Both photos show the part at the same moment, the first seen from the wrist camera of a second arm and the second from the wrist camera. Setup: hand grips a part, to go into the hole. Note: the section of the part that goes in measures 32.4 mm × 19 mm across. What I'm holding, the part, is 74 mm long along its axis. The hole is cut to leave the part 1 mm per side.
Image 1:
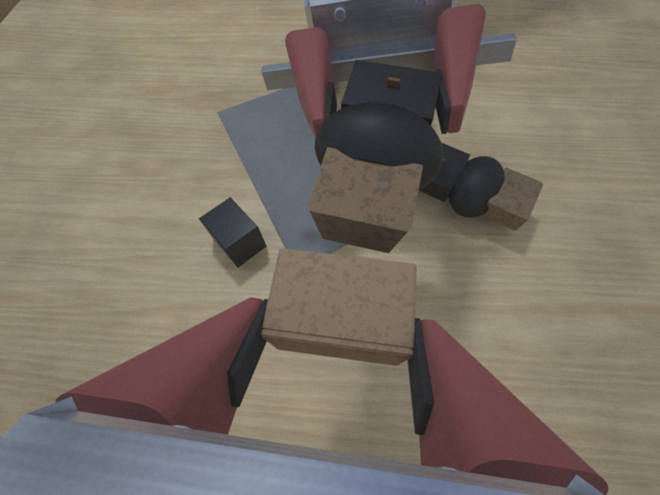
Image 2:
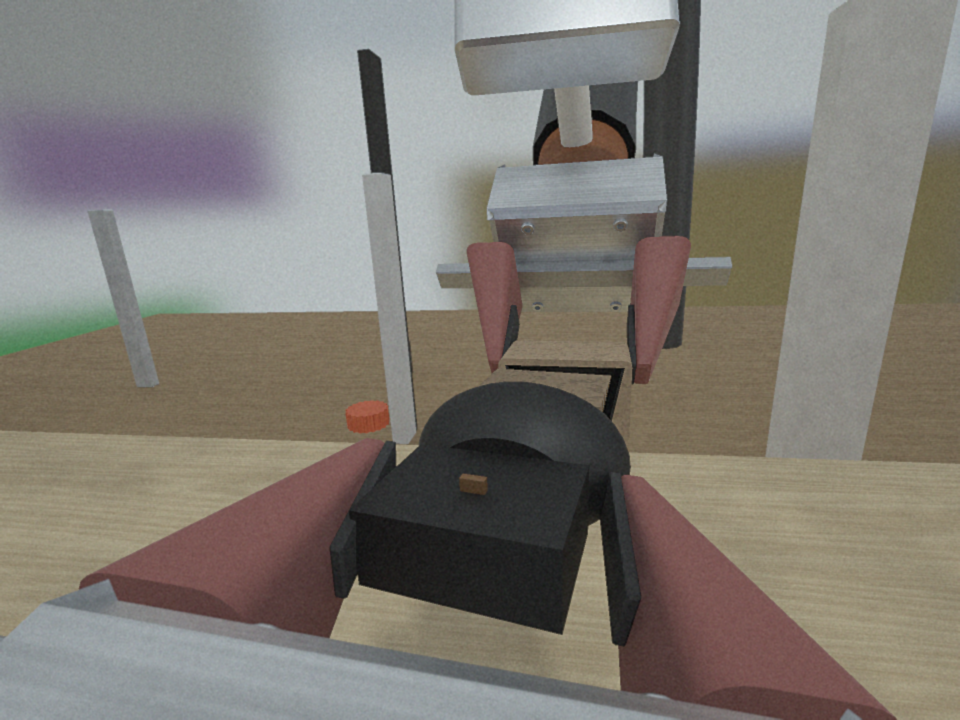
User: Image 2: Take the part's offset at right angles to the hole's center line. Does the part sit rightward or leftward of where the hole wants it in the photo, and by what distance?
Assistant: Leftward, 3 mm

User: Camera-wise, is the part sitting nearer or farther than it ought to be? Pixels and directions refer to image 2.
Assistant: nearer

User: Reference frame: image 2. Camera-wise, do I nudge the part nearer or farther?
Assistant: farther

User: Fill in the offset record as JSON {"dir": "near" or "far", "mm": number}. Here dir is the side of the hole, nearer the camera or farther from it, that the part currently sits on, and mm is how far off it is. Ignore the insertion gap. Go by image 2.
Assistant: {"dir": "near", "mm": 3}

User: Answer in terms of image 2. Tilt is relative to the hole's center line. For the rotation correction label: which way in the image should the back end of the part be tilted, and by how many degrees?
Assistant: Right, 6°

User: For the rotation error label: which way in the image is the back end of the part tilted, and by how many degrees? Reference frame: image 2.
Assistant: Left, 6°

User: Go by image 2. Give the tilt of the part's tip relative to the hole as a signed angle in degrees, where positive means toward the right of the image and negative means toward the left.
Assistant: +6°

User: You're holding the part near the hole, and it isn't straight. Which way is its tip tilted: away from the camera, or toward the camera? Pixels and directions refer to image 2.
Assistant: toward
